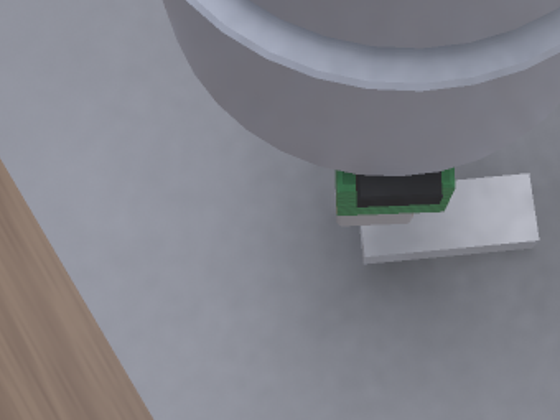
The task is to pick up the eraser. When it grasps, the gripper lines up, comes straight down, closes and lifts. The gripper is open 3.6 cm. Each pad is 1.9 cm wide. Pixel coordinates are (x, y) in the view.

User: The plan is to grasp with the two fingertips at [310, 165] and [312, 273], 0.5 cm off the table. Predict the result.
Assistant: The fingers miss it, and close on air.
